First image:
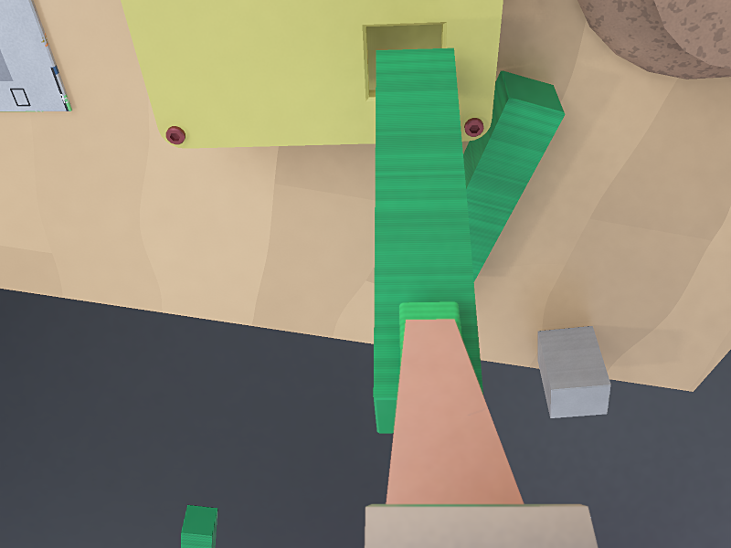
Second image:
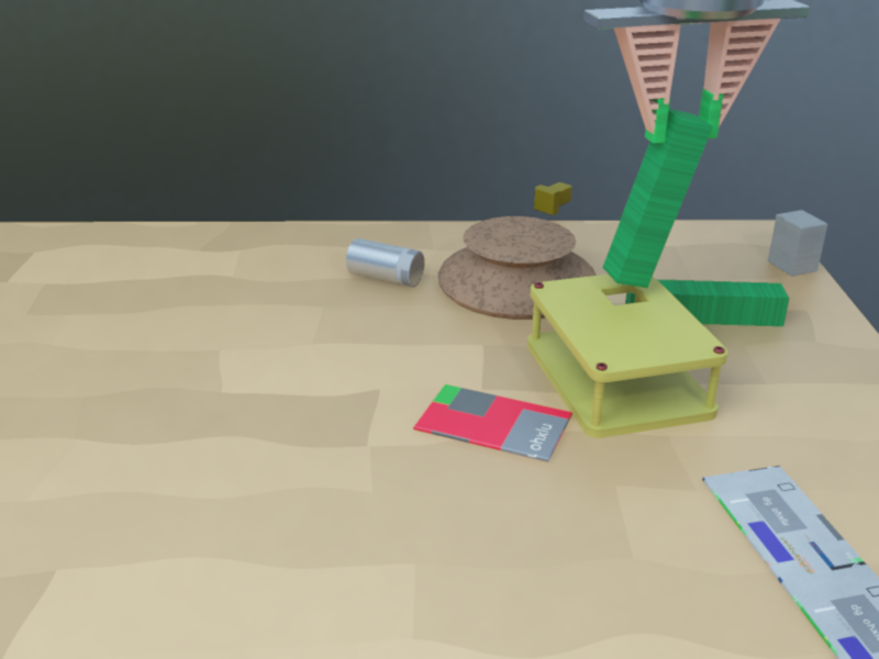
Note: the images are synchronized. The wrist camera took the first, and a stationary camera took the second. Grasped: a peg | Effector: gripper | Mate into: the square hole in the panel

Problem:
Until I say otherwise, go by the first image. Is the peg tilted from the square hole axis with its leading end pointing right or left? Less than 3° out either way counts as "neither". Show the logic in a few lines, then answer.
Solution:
Leading end at [414, 78]
50 mm back along its center line: [419, 217]
If it were straight, that would be at [421, 176]
The difference has a component of 3.9 px left
At about 4.15 px/mm, that's 3.9 / 4.15 = 0.9 mm
Its tail end leans asin(0.9 / 50) = 1° that way, so its leading end points right
So: neither

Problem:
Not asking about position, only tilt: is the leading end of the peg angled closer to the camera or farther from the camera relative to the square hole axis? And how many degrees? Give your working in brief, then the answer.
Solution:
Leading end at [414, 78]
50 mm back along its center line: [419, 217]
If it were straight, that would be at [421, 176]
The difference has a component of 45.4 px farther from the camera
At about 3.36 px/mm, that's 45.4 / 3.36 = 13.5 mm
Its tail end leans asin(13.5 / 50) = 16° that way, so its leading end points closer to the camera
So: 16° closer
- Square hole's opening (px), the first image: [404, 63]
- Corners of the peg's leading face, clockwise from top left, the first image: [377, 50], [452, 48], [447, 103], [380, 105]
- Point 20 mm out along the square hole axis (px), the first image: [406, 95]
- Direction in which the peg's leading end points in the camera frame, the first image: [0.01, -0.85, 0.52]
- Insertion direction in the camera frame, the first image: [0.02, -0.68, 0.73]
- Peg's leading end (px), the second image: [624, 278]
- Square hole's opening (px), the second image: [624, 294]
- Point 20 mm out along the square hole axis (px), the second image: [628, 264]
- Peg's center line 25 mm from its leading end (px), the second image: [639, 240]
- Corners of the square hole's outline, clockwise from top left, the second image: [600, 288], [633, 283], [649, 300], [615, 304]
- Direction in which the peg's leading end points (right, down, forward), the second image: [-0.27, 0.87, 0.42]
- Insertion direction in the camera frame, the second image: [0.00, 0.87, 0.50]
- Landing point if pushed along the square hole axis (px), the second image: [623, 292]
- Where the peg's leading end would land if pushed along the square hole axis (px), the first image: [413, 63]
